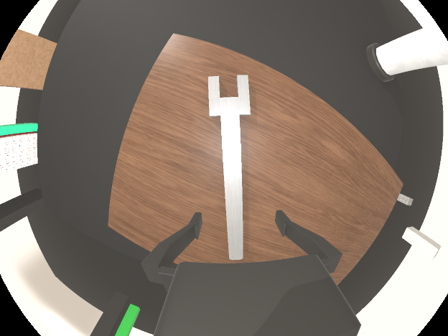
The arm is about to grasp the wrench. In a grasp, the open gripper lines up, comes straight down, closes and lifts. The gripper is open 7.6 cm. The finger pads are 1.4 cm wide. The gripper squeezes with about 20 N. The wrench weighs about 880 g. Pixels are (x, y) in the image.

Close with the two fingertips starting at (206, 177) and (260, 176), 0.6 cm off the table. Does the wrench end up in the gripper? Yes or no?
Yes
